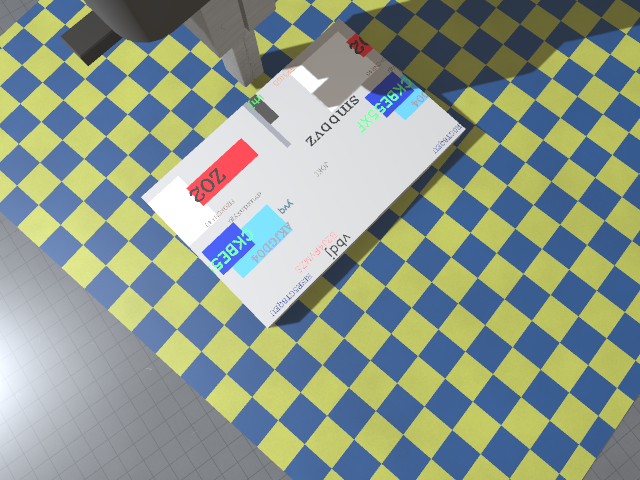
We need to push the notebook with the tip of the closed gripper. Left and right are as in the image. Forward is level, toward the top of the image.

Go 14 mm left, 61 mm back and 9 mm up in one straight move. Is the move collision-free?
No.
